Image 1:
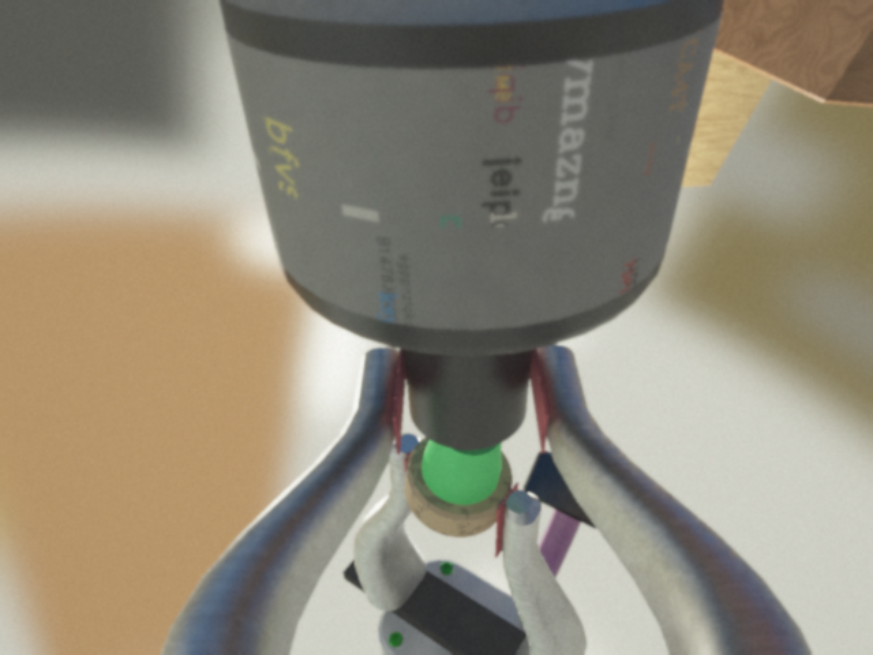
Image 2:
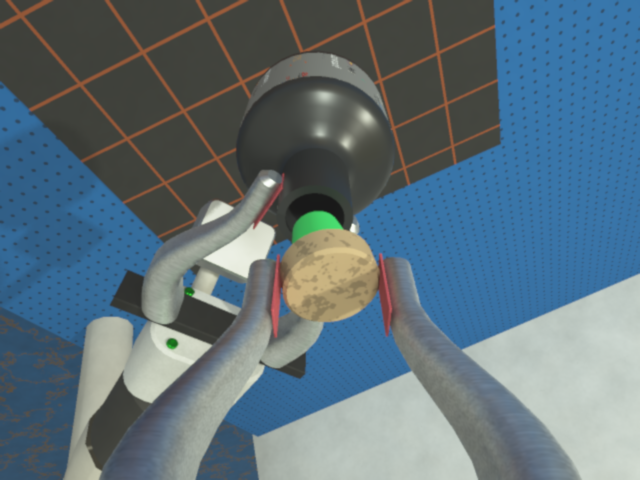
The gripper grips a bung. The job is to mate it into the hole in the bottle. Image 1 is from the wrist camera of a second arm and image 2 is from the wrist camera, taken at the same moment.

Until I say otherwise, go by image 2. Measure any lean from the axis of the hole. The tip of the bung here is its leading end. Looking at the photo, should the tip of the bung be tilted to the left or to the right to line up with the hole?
To the right.
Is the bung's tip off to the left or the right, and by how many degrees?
The left, 10°
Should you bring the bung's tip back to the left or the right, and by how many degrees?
The right, 10°
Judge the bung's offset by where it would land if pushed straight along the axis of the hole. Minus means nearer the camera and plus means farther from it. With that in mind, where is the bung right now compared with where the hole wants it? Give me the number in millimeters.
-1.9 mm
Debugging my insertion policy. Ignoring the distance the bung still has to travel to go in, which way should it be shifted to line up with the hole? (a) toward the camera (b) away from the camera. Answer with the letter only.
b
